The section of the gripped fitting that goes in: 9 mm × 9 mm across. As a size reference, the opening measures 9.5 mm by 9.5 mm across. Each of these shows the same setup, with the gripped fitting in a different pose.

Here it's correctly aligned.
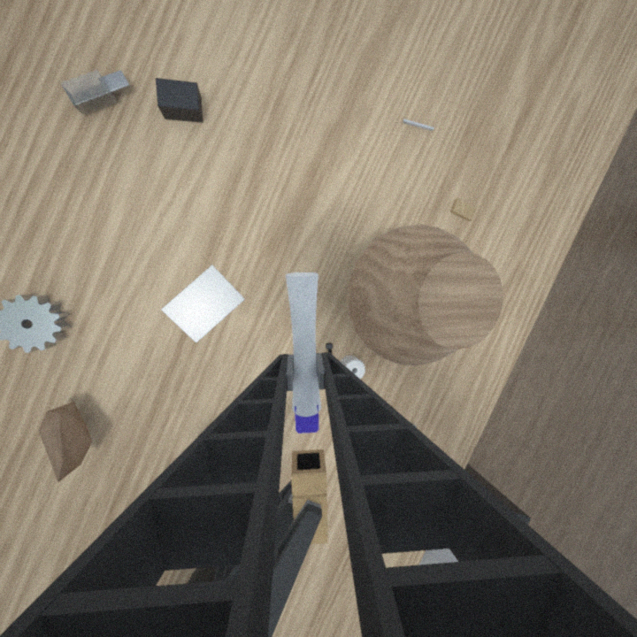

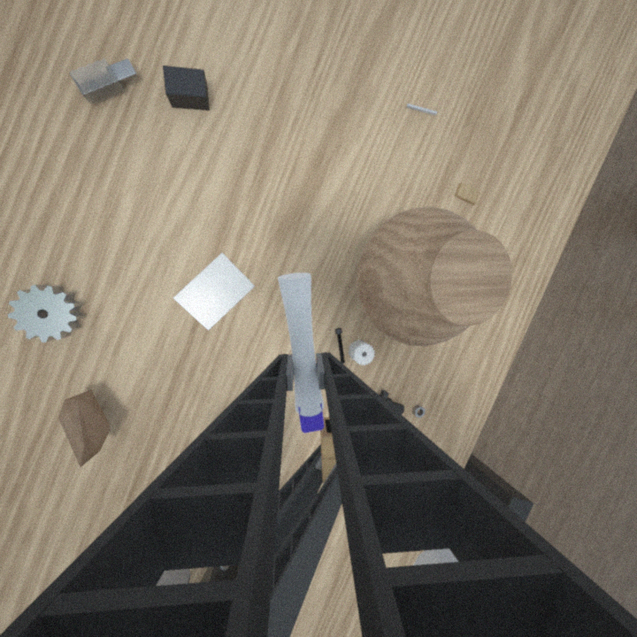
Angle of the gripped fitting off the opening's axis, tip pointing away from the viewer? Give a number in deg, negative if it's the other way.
2
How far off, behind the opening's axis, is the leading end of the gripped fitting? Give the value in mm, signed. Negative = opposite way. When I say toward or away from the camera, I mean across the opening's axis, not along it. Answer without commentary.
-7.0
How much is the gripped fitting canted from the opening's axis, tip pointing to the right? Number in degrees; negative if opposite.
3
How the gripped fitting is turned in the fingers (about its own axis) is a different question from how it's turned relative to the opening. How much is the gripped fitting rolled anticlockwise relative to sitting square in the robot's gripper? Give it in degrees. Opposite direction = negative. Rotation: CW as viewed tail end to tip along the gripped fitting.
5
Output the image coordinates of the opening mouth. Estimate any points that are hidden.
(336, 425)
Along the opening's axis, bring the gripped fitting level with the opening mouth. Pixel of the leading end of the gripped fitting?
(312, 436)
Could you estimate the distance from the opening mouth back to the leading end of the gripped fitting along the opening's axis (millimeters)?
5.3 mm
